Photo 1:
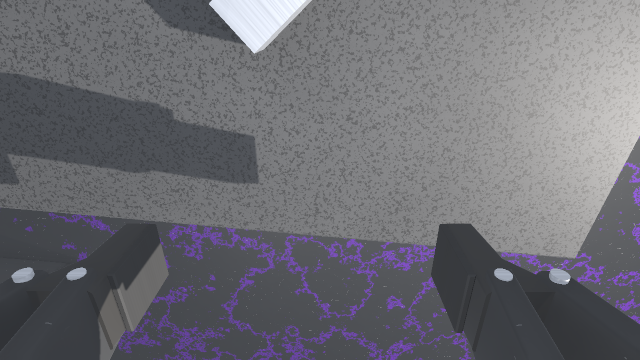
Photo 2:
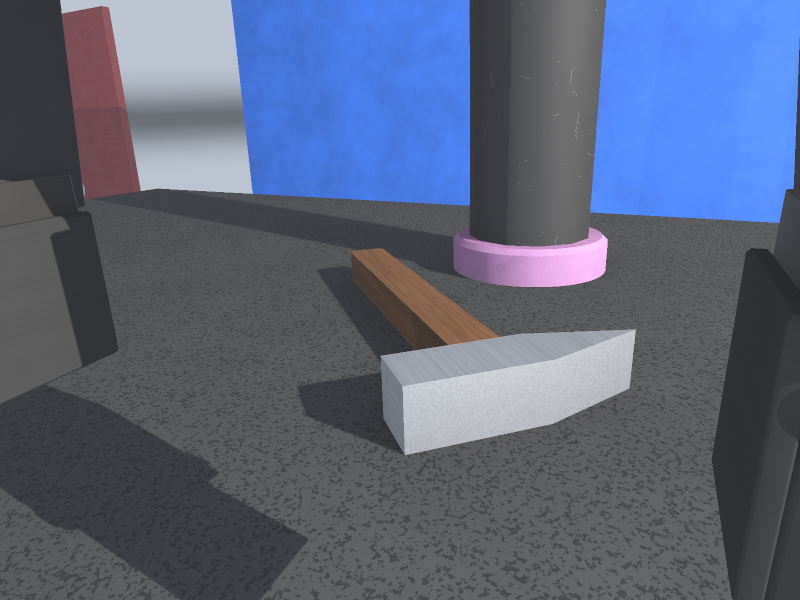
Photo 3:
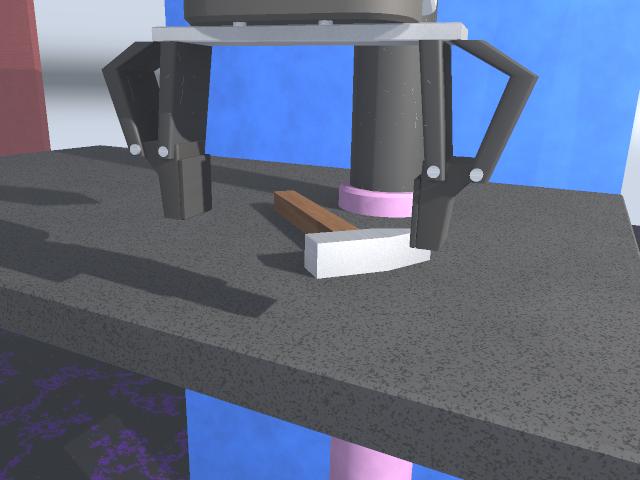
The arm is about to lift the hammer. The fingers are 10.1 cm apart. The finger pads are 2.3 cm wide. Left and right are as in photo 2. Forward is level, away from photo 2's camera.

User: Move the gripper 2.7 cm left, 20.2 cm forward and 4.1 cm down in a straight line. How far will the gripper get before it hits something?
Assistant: About 17.1 cm
